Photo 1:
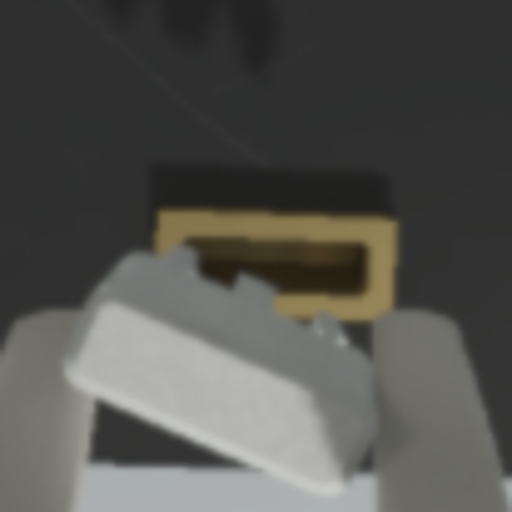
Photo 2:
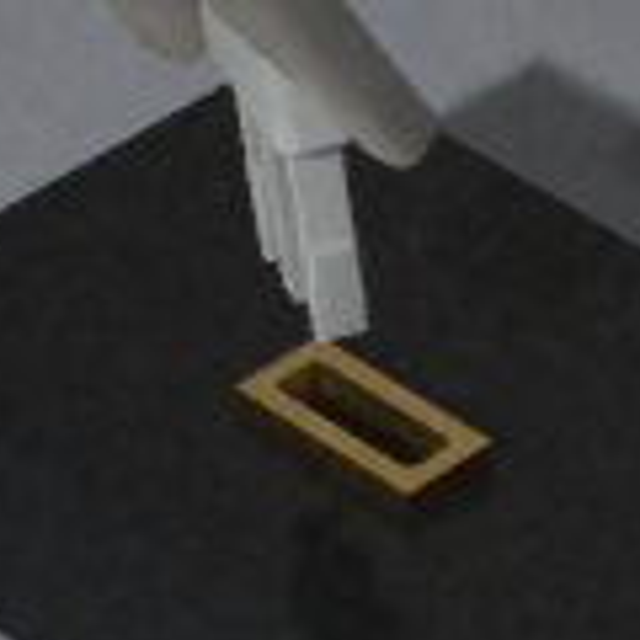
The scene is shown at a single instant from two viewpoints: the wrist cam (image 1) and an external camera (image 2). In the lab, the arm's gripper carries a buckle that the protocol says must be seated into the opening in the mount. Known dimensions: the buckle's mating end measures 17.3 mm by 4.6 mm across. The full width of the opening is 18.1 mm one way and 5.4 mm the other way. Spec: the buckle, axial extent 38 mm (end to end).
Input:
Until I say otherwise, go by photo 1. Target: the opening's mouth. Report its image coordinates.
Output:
(275, 266)
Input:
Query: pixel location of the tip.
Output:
(248, 303)
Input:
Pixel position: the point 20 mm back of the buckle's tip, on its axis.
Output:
(235, 345)
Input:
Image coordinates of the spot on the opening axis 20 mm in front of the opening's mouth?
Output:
(278, 306)
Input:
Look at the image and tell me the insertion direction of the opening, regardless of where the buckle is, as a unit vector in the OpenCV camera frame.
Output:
[-0.05, -0.23, 0.97]
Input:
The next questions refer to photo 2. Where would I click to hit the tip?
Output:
(315, 290)
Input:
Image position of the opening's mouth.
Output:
(362, 413)
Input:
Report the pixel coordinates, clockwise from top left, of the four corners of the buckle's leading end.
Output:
(261, 252), (311, 239), (370, 329), (319, 342)
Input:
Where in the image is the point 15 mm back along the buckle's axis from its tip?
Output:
(291, 142)
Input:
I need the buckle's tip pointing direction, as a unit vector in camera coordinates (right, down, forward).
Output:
[0.01, 0.73, 0.69]
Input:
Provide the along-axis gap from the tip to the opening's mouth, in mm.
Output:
12.9
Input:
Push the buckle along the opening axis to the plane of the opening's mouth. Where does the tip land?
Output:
(332, 408)
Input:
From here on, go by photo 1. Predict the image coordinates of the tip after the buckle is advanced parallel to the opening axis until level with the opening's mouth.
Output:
(248, 278)
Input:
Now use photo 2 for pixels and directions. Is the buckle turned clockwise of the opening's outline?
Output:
Yes.
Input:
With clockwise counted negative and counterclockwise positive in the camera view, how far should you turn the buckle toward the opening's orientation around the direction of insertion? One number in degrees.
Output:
+22°
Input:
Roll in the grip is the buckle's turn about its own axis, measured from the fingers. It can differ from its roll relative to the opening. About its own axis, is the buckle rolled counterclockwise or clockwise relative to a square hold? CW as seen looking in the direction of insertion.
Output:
Clockwise
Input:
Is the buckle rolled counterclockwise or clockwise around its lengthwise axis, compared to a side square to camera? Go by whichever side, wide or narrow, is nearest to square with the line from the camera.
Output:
Counterclockwise
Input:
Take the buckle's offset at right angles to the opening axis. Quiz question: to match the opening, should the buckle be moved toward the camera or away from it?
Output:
Toward it
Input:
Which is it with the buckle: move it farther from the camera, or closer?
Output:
Move it closer to the camera, 1.3 mm.
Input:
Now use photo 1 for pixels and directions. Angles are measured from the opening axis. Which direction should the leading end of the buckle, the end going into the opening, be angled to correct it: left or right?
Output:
left
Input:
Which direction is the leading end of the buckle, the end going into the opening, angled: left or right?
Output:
right
